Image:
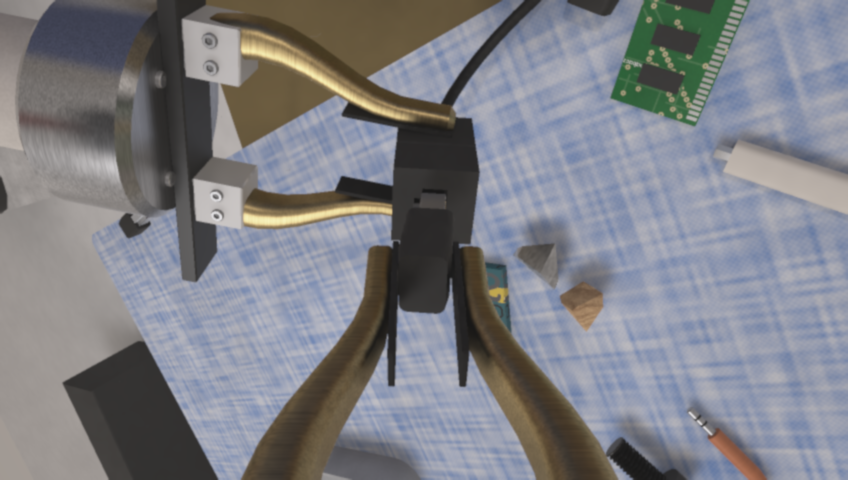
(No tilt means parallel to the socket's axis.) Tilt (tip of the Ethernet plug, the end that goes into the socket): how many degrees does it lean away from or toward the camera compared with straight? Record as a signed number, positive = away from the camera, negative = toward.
7°
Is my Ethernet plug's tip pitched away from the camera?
Yes.
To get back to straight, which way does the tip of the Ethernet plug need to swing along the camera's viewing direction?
Toward the camera
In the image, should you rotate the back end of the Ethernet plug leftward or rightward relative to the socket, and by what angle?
Rightward, 4°
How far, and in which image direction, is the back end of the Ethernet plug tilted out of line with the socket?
4° to the left
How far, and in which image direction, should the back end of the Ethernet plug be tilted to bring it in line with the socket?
4° to the right
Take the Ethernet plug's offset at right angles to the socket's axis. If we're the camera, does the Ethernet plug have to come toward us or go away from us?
away from us
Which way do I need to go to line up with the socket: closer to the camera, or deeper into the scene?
Deeper into the scene.
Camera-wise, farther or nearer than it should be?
Nearer
